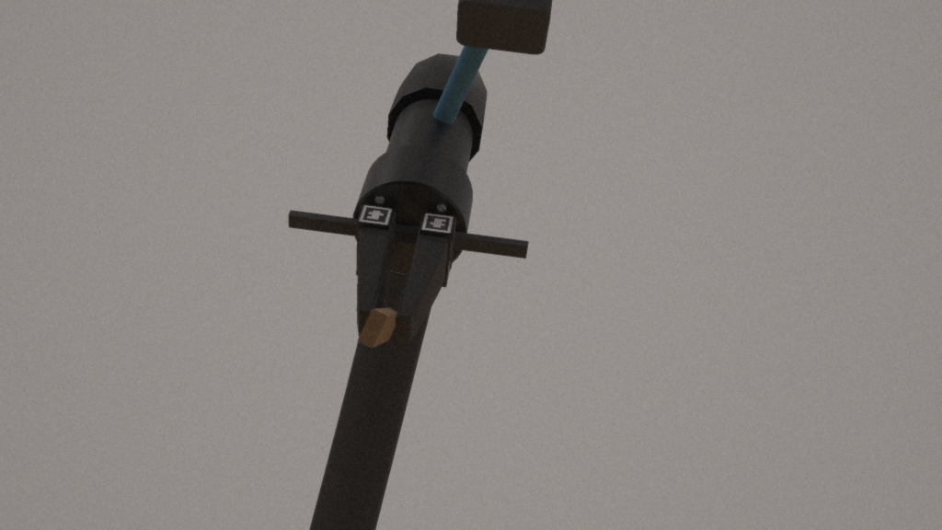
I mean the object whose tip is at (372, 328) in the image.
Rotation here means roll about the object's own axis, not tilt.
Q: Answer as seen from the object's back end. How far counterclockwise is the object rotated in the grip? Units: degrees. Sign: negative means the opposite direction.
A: +18
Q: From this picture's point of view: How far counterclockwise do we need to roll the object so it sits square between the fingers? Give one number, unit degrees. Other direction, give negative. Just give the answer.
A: +18
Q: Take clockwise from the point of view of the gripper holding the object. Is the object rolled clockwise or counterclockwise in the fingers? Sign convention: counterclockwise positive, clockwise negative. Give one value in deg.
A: +18
